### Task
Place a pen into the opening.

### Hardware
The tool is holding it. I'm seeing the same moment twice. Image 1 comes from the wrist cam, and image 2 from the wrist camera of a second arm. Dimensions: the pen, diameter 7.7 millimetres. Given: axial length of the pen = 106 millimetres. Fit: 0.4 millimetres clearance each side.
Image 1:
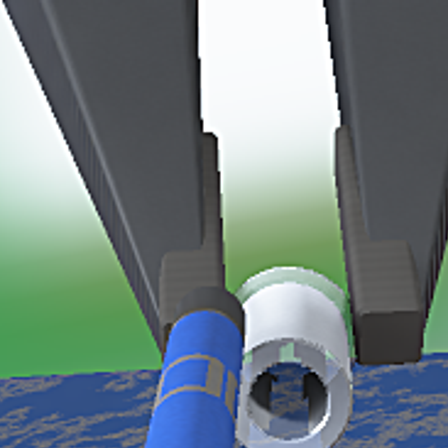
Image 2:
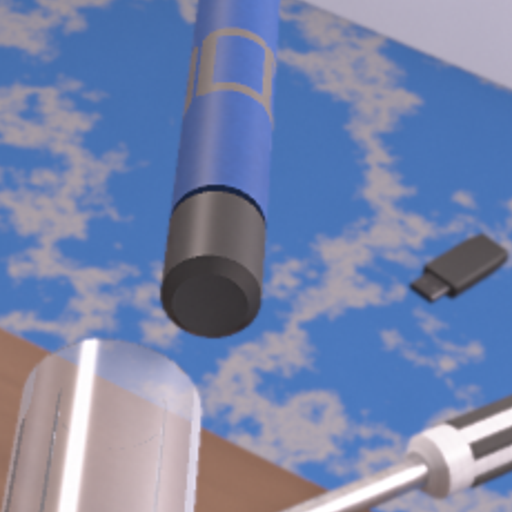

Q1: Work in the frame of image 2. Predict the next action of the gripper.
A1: Tilt the pen's back end 2° nearer to the camera, pivoting on its leading end. Shift the pen 0.7 cm to the left and 1.1 cm further from the camera. Then slide it straight in.
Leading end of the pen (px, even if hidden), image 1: [210, 319]
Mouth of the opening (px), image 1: [288, 402]
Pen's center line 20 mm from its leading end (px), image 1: [201, 376]
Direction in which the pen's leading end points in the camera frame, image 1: [0.01, -0.43, 0.90]
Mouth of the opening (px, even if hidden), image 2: [112, 405]
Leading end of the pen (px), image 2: [210, 305]
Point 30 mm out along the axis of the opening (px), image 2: [140, 185]
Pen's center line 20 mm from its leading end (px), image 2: [223, 162]
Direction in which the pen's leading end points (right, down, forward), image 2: [-0.04, 0.68, -0.74]
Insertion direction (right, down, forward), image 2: [-0.03, 0.70, -0.71]
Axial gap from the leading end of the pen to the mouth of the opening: 0.1 cm
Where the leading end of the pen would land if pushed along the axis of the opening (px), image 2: [209, 310]
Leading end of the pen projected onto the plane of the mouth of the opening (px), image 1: [210, 317]
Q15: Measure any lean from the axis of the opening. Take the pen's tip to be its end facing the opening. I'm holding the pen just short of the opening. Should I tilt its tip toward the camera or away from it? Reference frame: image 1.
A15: Away from the camera.
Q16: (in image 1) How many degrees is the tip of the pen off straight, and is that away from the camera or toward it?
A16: 2°, toward the camera
